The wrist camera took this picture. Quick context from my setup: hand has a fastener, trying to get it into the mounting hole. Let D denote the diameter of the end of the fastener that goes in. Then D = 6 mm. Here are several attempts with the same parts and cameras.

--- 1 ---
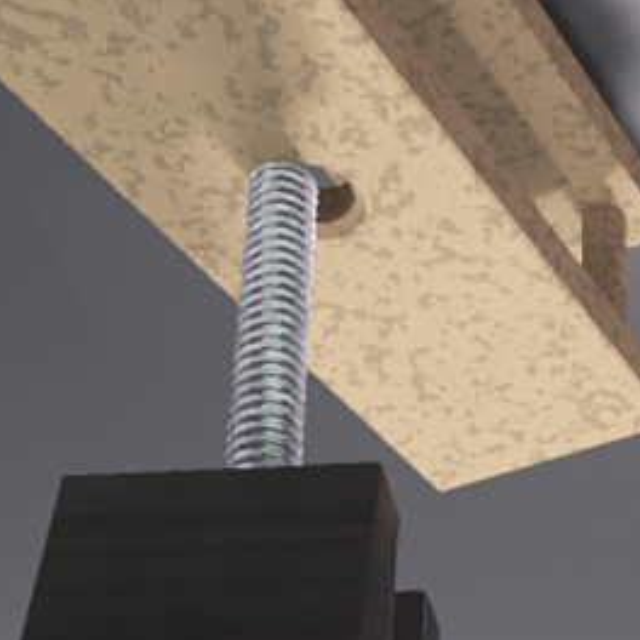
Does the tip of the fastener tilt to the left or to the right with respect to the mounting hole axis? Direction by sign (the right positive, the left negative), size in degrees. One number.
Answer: -3
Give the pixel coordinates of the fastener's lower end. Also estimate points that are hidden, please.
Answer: (282, 183)
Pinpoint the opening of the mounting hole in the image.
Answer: (312, 203)

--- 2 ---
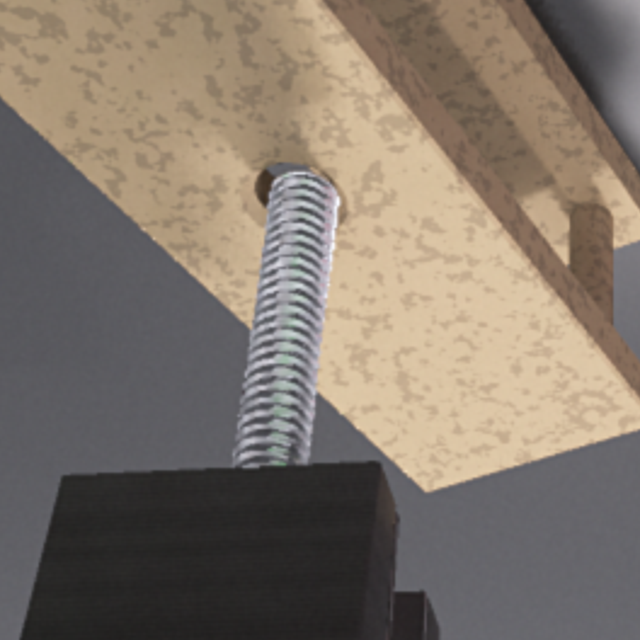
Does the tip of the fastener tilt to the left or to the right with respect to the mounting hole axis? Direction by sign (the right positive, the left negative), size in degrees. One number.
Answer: 0
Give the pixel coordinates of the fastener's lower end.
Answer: (305, 192)
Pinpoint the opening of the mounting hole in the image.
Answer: (294, 202)

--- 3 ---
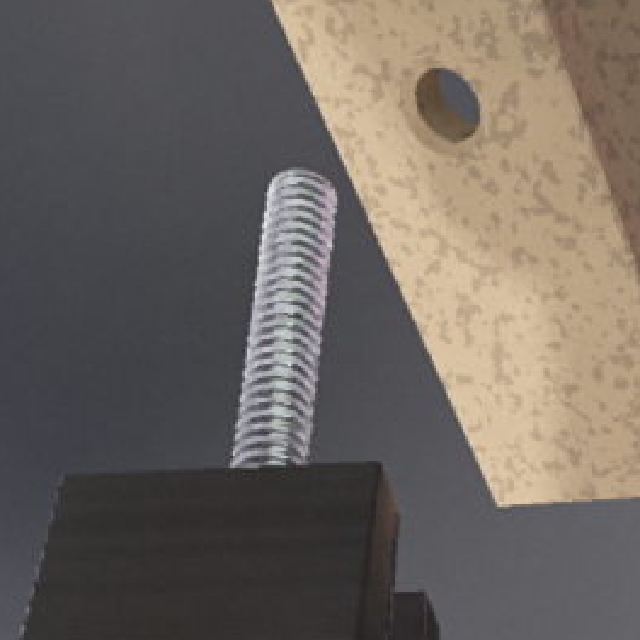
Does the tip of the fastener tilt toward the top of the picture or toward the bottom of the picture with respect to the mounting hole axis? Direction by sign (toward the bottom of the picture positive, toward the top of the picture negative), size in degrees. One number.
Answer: -31
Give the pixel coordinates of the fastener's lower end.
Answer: (303, 191)
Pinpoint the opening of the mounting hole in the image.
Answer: (441, 109)

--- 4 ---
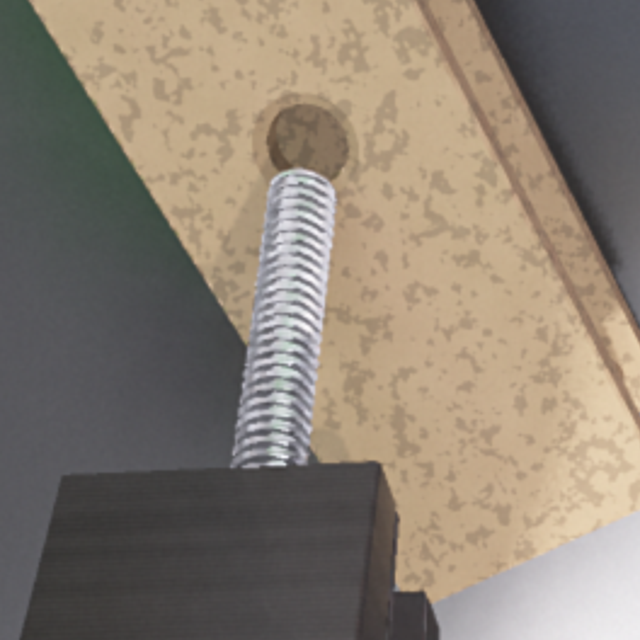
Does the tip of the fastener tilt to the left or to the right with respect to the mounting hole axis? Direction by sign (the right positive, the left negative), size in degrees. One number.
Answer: -1
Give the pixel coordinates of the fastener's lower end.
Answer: (303, 191)
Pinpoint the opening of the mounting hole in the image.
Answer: (305, 148)

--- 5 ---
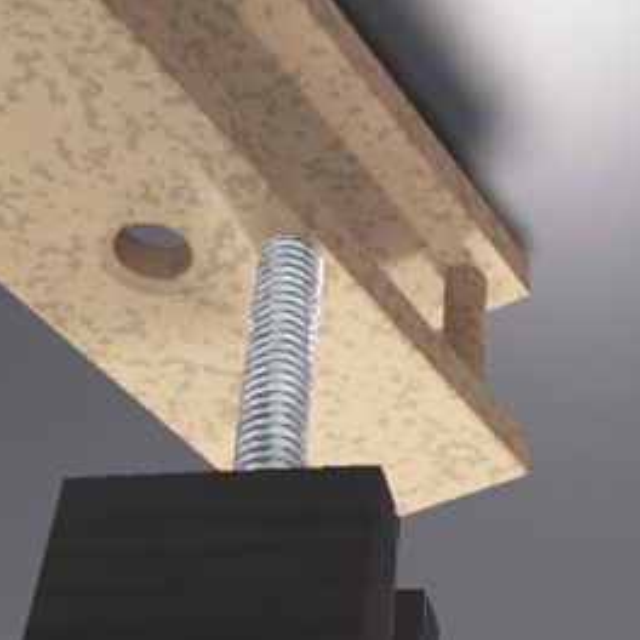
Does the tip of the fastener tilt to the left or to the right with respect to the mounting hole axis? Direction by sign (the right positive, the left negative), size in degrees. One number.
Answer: 0
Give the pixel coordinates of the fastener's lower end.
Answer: (290, 257)
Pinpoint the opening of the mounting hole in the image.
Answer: (151, 260)

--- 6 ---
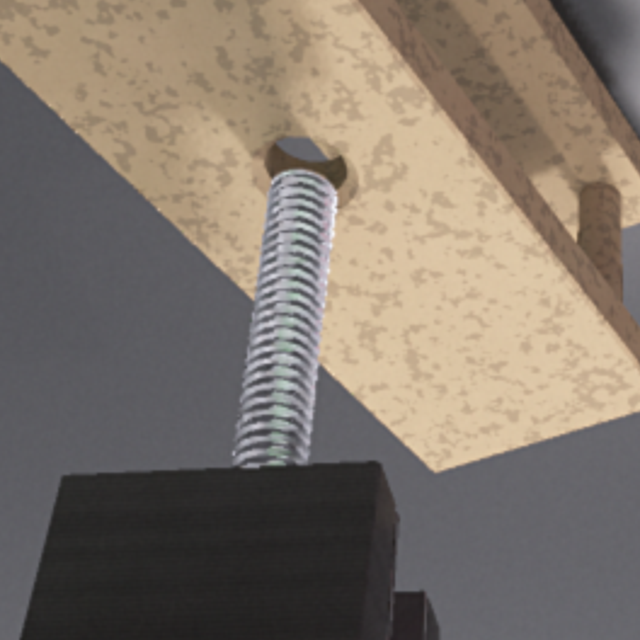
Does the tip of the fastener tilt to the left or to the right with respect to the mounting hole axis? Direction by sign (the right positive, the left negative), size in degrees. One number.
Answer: 0
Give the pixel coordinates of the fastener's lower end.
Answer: (303, 191)
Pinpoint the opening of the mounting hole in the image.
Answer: (304, 176)

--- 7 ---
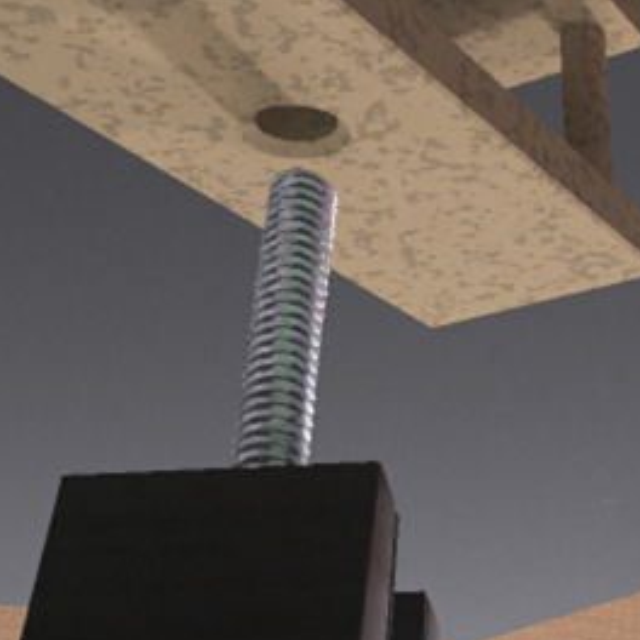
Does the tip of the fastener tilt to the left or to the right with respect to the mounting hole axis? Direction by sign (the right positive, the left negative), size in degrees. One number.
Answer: 6
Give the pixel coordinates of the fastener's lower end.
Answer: (303, 191)
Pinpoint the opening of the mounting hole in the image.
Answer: (296, 133)

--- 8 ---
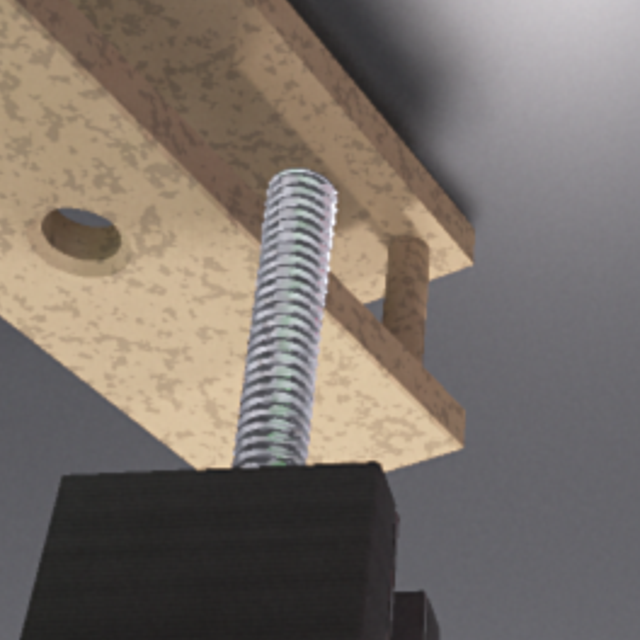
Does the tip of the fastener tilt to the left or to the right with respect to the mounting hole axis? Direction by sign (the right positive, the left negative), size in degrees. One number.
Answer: 0
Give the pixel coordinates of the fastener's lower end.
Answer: (302, 190)
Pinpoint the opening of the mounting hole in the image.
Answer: (79, 243)
